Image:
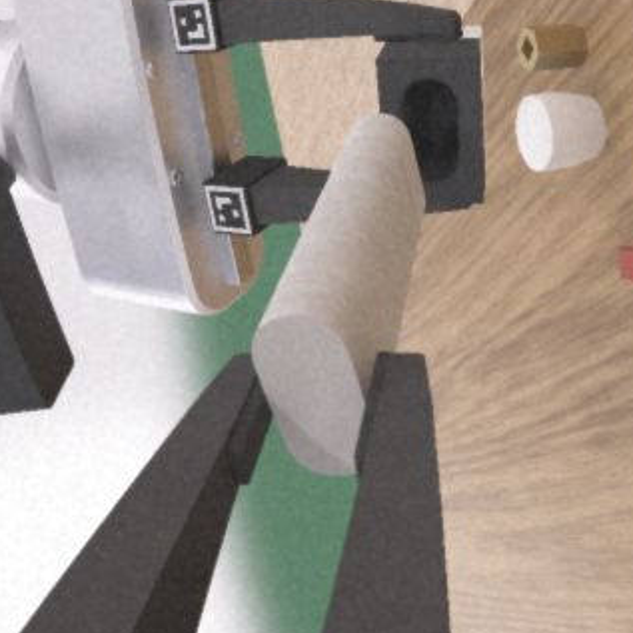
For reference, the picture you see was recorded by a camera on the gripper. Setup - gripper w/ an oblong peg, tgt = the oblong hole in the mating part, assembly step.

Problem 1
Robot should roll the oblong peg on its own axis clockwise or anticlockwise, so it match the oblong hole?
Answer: clockwise

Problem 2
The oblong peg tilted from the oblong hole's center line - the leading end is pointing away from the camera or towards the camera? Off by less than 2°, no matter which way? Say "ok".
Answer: ok

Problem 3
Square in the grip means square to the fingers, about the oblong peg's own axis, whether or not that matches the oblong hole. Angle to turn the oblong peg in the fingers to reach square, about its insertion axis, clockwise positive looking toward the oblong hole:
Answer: +9°

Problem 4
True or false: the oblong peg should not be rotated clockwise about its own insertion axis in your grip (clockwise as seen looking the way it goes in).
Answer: False

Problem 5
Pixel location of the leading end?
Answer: [388, 172]

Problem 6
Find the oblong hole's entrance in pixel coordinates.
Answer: [431, 133]

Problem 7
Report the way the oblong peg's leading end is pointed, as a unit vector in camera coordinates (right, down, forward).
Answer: [0.02, -0.45, 0.89]

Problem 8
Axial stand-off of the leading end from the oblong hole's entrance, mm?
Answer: 29.4 mm

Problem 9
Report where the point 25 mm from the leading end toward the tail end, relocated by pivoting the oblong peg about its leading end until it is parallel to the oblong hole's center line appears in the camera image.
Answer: [372, 221]

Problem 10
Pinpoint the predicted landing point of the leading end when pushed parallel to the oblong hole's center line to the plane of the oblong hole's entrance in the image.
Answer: [403, 127]

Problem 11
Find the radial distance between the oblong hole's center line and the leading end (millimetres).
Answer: 7.0
